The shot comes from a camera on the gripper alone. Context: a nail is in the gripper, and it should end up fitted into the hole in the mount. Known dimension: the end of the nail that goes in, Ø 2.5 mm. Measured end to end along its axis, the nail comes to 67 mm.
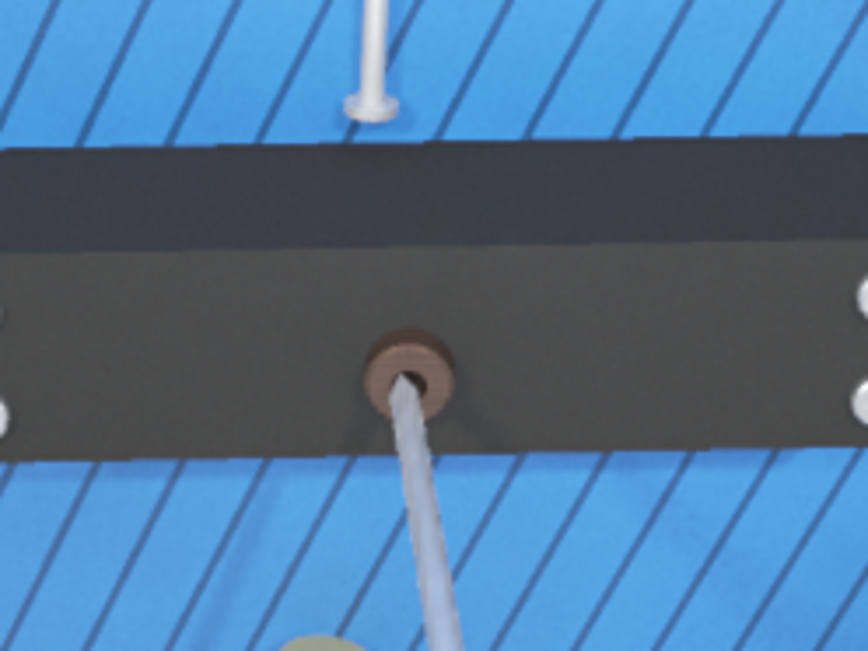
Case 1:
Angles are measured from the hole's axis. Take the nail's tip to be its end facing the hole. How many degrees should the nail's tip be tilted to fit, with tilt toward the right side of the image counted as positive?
6°
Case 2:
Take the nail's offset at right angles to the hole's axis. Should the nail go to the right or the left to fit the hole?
It should go to the right.
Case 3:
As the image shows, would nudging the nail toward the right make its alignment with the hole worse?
No
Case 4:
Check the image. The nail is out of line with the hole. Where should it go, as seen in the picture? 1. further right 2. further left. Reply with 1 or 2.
1
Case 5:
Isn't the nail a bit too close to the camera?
Yes
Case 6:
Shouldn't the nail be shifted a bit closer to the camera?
No
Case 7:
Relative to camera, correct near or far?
Far
